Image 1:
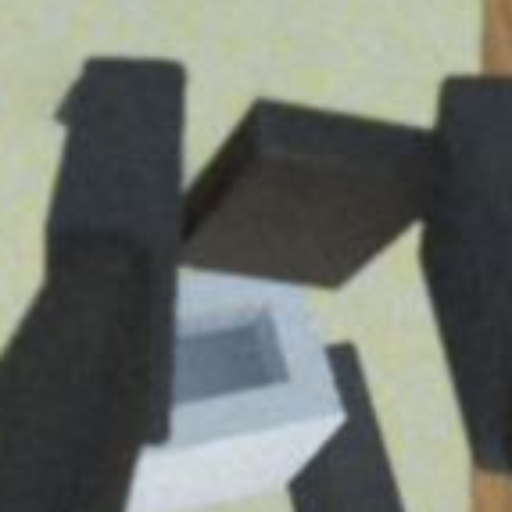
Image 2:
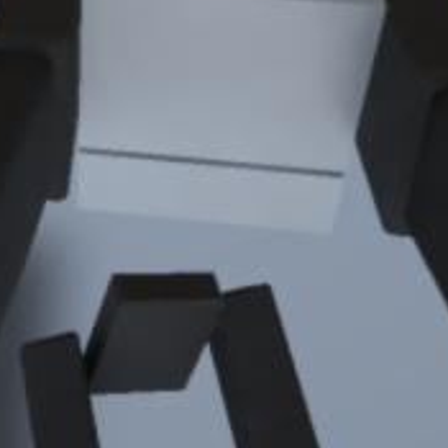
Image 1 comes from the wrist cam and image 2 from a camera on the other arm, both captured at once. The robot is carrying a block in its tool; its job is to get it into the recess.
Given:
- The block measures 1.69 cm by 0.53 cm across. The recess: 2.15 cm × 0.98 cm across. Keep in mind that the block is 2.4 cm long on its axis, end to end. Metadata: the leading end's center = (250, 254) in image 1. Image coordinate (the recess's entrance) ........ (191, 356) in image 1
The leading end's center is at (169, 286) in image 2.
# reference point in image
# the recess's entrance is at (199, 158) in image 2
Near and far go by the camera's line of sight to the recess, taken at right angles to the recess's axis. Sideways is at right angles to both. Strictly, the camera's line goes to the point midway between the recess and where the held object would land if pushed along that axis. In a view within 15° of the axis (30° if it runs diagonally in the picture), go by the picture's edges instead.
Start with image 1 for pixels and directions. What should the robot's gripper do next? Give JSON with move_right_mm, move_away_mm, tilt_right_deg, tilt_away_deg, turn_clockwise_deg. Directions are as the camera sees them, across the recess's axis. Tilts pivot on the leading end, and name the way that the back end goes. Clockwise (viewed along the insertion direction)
{"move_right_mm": -1.3, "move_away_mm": -1.7, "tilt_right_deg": -10, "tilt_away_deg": -6, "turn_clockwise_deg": -15}
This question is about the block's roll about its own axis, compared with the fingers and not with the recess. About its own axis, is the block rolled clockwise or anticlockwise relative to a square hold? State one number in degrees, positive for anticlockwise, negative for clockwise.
2
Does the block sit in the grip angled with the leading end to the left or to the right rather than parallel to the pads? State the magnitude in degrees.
Left, 18 degrees
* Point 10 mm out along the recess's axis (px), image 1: (203, 328)
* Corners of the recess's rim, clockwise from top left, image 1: (92, 332), (266, 298), (291, 381), (110, 420)
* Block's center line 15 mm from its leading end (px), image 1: (313, 188)
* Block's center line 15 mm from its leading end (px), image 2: (145, 344)
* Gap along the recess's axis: 28.7 mm
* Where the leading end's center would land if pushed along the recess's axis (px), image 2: (183, 153)
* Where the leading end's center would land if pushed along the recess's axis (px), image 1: (207, 348)
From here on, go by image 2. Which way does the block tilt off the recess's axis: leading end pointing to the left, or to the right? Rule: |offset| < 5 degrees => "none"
Right
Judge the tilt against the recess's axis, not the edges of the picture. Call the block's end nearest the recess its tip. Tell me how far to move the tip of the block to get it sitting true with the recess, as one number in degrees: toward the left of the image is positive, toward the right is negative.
11°
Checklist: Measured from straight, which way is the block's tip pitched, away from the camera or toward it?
The tip is pitched 3° away from the camera.
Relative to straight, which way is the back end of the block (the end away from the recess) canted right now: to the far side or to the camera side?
Camera side
